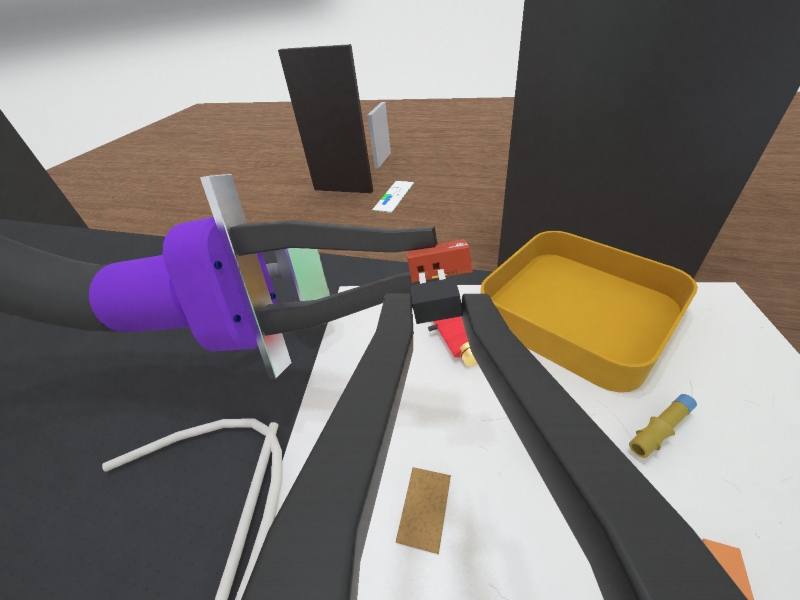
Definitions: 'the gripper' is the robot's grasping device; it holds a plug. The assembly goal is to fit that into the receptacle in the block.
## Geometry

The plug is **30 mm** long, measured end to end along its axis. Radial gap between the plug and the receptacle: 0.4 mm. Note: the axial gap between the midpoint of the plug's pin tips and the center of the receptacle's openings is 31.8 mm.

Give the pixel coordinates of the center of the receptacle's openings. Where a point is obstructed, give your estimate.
[428, 268]
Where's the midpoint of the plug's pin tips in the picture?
[431, 273]
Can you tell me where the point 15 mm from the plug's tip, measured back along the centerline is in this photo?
[434, 290]
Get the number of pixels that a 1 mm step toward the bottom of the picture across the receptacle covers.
1.9
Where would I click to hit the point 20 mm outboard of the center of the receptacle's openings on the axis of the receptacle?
[430, 278]
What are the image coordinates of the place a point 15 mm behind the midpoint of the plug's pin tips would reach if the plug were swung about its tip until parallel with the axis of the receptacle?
[433, 284]
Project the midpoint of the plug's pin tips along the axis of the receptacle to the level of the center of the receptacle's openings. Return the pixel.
[428, 257]
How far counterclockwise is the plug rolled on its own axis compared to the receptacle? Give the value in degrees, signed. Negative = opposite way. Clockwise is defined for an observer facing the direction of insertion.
1
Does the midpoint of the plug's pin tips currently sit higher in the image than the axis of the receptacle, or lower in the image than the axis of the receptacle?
higher
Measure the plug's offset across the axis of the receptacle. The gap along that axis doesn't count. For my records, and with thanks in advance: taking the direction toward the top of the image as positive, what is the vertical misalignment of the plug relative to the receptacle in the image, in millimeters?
+5.5 mm
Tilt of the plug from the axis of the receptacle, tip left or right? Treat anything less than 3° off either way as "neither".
neither
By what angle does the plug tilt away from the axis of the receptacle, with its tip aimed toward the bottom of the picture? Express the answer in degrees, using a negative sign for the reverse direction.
-10
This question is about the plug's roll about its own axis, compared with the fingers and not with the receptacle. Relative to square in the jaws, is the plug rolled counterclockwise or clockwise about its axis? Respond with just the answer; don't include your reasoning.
counterclockwise
